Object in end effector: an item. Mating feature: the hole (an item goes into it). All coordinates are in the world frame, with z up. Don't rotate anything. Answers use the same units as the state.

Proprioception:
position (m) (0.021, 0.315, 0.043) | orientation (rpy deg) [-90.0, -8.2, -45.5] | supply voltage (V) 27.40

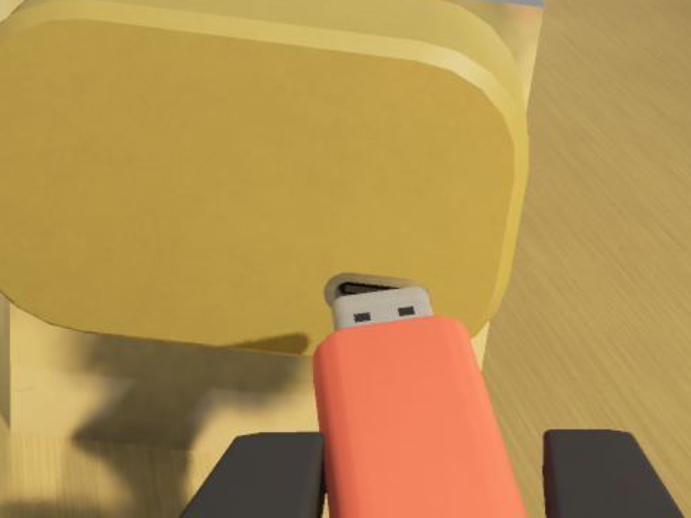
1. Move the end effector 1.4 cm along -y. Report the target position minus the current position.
(0.000, -0.014, 0.000)
